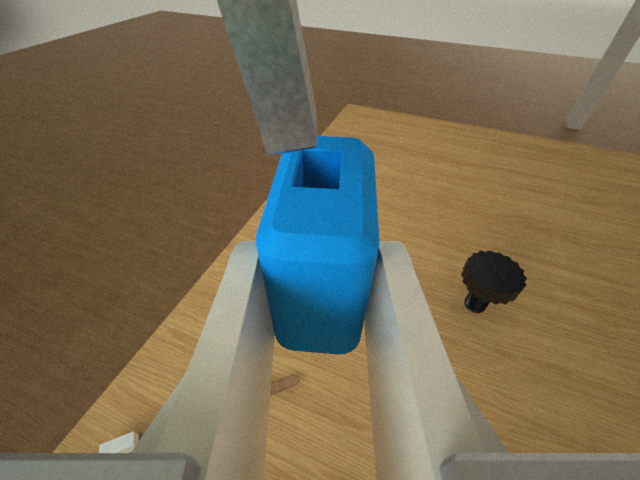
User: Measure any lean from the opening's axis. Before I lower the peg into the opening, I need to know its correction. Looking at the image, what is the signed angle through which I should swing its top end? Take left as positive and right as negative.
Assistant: -10°
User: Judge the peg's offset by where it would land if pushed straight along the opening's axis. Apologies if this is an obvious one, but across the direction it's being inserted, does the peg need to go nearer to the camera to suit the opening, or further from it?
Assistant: further
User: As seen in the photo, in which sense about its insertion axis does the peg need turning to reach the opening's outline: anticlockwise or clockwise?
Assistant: clockwise
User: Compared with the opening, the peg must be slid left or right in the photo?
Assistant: Right
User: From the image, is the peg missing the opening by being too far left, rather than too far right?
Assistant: Yes
